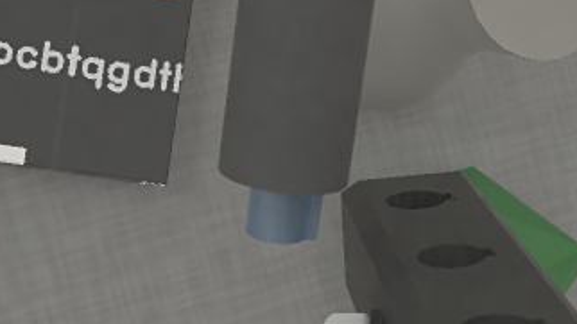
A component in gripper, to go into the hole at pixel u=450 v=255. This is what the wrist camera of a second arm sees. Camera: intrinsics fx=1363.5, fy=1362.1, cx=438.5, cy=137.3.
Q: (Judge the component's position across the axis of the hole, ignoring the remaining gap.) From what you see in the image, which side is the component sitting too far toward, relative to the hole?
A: The left

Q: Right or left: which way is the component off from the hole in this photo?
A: It's off to the left.

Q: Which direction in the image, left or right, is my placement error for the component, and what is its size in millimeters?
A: Left, 20 mm

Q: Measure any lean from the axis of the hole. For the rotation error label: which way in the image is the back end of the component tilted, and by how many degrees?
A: Right, 11°

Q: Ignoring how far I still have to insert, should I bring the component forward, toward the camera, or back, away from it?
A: I should bring it back.

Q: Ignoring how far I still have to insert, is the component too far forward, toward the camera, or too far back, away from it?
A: It's too far forward.

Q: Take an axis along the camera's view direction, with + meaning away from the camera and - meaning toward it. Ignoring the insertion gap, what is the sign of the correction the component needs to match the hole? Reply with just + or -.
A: +
